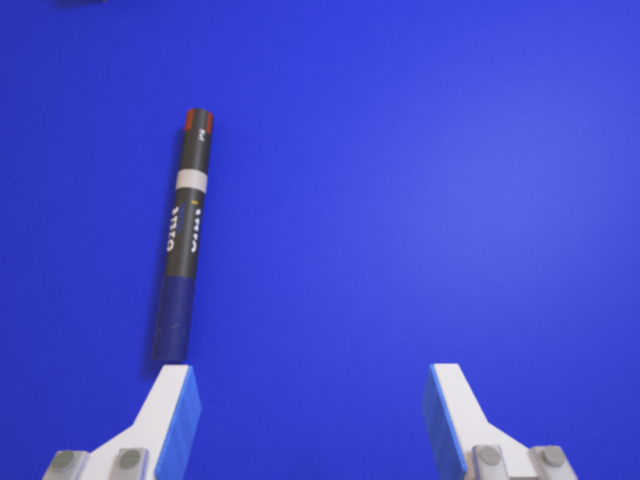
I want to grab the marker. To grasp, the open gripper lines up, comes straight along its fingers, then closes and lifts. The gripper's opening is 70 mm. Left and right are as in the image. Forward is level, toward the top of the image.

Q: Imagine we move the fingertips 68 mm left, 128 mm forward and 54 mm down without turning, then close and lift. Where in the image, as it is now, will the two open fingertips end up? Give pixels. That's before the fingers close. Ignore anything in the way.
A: (116, 128) and (250, 129)

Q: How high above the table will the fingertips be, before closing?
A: 31 mm

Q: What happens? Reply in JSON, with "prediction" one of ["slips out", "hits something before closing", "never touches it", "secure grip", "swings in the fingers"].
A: {"prediction": "never touches it"}
